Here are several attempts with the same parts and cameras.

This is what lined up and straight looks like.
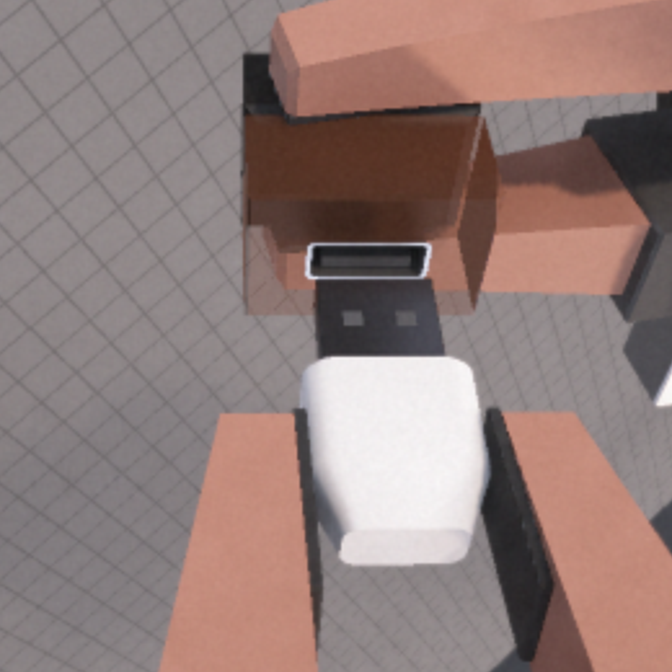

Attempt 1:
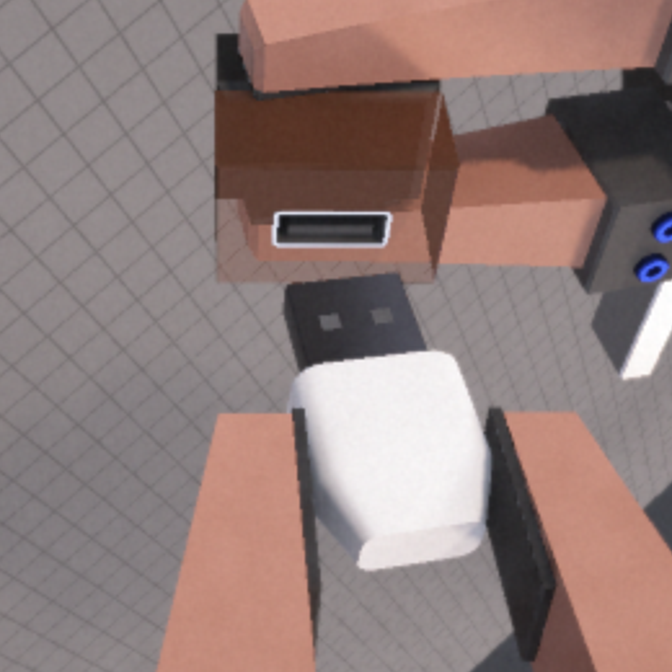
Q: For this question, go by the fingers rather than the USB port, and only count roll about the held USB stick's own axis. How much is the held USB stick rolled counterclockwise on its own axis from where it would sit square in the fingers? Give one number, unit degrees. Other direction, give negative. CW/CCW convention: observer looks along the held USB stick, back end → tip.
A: -2
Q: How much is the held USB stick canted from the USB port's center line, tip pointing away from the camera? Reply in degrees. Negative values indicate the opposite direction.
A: -2
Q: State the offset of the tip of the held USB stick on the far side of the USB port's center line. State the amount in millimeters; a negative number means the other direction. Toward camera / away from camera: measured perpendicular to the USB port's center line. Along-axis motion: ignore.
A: -2.4
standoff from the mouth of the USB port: 11.5 mm

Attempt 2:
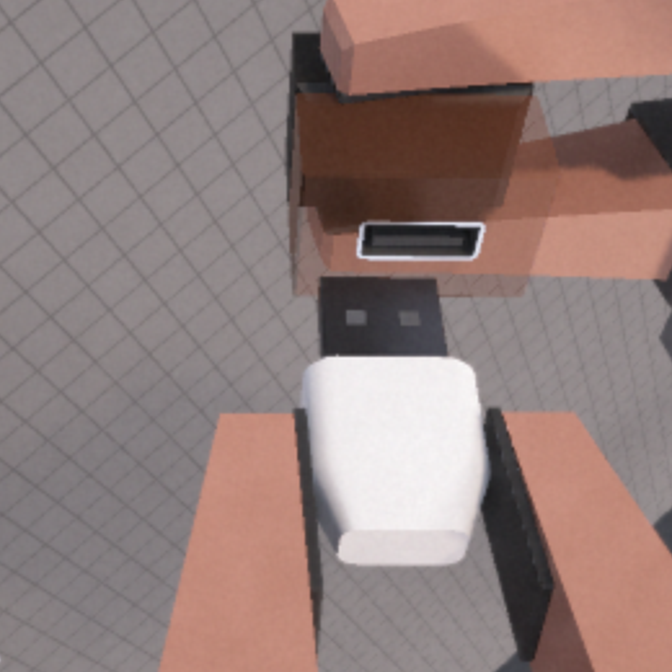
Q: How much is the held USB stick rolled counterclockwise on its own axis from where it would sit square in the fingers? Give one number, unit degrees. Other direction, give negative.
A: 0
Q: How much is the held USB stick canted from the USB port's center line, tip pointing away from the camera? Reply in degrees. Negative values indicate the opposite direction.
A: 0
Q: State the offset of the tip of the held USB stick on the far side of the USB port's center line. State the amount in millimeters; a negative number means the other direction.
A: 0.9
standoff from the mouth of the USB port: 5.2 mm

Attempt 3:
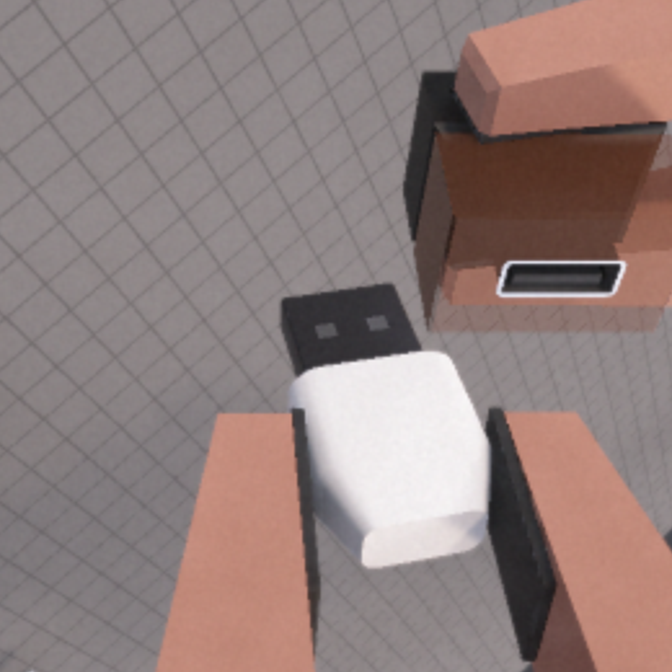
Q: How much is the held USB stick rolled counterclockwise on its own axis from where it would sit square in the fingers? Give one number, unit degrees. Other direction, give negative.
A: 1
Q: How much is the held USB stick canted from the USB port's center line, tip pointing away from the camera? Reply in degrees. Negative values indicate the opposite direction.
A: 2
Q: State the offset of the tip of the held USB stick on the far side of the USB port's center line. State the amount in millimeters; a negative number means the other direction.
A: -6.4
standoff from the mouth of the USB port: 3.3 mm

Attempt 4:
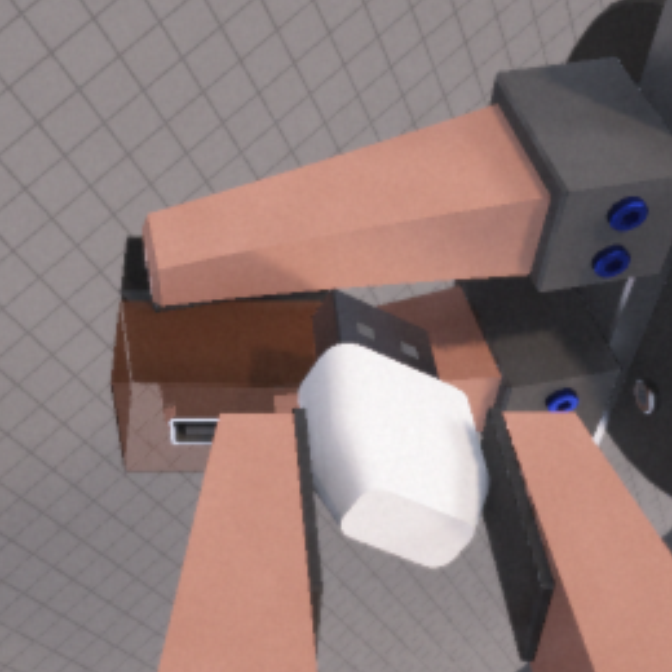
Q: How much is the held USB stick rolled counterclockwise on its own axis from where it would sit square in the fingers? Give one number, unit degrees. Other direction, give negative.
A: -28
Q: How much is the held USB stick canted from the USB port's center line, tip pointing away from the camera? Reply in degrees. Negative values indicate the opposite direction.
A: 14
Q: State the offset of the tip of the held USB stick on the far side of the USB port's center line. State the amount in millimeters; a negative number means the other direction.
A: -21.0
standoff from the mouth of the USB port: 1.2 mm
